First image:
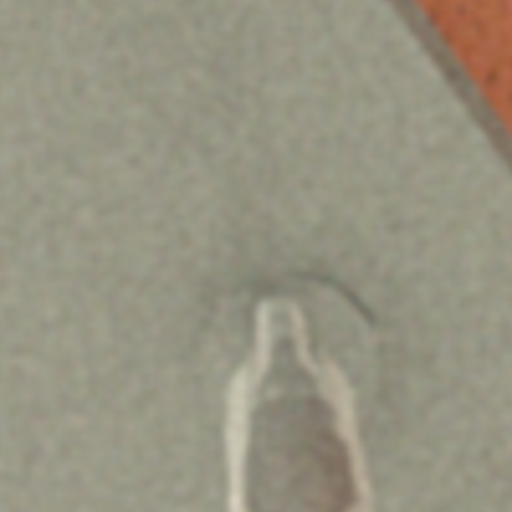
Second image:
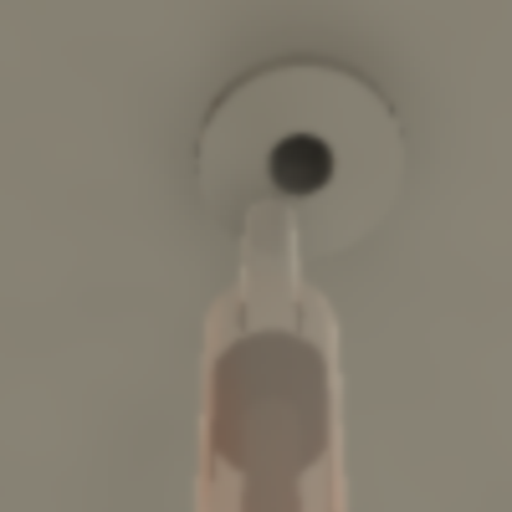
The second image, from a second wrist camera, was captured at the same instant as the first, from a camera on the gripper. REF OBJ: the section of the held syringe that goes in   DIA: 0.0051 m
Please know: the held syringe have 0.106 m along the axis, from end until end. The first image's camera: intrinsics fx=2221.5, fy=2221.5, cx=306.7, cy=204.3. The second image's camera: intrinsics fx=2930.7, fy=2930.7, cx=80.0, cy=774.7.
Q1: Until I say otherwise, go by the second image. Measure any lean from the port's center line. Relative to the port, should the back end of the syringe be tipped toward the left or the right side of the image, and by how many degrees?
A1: Toward the right side, 2 degrees
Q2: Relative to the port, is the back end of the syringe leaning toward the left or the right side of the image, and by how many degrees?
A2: Toward the left side, 2 degrees
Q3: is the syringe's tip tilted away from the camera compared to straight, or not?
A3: yes
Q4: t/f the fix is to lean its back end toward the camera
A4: false
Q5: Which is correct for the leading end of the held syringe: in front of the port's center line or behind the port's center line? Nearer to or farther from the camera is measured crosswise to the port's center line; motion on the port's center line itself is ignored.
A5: Behind
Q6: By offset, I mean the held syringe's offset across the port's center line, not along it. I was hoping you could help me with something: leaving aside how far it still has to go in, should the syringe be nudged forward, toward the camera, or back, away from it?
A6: forward
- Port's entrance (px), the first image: [290, 366]
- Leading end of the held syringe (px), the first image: [278, 316]
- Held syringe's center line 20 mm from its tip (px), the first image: [287, 393]
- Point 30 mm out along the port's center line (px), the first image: [286, 493]
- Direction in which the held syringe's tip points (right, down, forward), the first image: [-0.05, -0.27, 0.96]
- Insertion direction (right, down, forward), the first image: [0.00, -0.27, 0.96]
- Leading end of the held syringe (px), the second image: [270, 221]
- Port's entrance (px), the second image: [300, 164]
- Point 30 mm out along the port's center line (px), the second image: [319, 326]
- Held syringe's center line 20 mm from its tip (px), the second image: [270, 320]
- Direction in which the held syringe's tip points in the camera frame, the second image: [0.05, -0.54, 0.84]
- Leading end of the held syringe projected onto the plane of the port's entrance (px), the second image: [269, 217]
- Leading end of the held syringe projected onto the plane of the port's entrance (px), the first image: [279, 313]
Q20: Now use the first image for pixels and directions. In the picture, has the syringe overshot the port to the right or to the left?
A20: It has overshot to the left.
